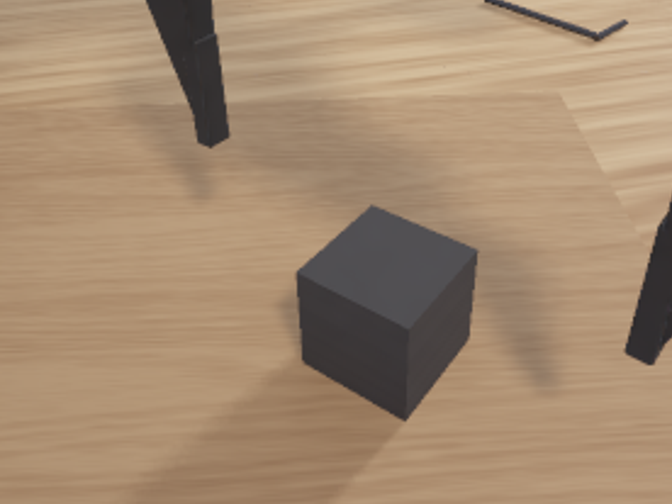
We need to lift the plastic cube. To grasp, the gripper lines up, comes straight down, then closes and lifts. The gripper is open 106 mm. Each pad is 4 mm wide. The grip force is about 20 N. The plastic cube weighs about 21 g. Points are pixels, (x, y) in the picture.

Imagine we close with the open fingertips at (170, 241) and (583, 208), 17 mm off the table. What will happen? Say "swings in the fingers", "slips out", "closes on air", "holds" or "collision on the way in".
closes on air
